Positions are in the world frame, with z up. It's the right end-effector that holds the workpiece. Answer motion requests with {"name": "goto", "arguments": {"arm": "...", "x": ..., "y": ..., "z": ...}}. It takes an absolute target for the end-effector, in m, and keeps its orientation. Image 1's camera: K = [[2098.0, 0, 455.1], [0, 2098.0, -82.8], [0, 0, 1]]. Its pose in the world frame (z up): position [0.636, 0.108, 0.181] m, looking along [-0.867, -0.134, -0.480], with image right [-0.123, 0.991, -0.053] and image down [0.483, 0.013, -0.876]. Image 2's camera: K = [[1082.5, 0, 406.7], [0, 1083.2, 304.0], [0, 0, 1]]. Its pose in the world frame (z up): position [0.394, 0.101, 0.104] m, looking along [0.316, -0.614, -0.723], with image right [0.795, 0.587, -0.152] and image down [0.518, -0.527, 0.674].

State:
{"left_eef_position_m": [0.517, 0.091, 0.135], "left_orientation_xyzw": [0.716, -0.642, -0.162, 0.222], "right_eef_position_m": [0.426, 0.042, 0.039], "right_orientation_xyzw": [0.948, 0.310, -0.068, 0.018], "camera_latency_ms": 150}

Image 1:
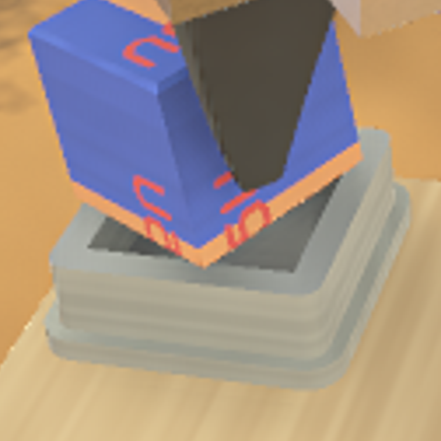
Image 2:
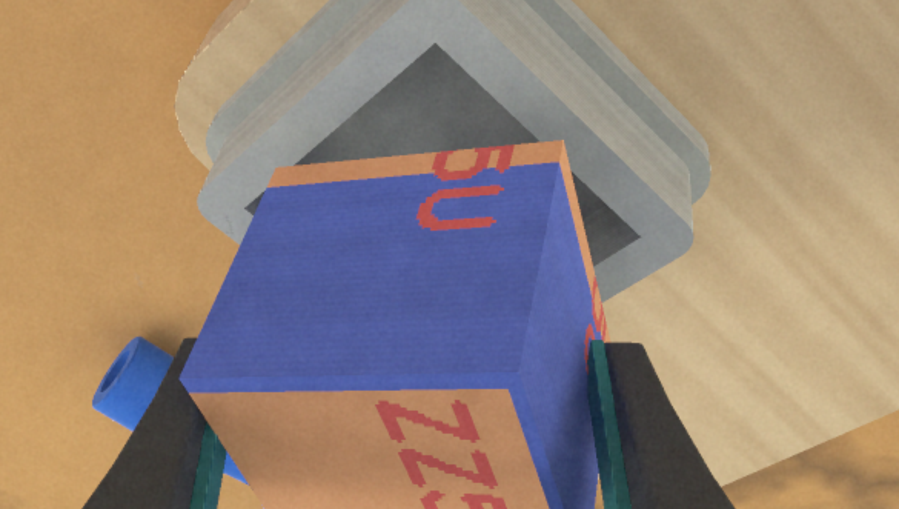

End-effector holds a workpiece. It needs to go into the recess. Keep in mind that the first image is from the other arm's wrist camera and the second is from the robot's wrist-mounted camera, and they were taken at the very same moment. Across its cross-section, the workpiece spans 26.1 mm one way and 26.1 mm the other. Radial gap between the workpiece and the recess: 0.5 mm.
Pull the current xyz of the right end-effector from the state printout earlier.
[0.426, 0.042, 0.039]
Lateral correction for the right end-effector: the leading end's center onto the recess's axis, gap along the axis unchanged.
{"name": "goto", "arguments": {"arm": "right", "x": 0.424, "y": 0.042, "z": 0.039}}
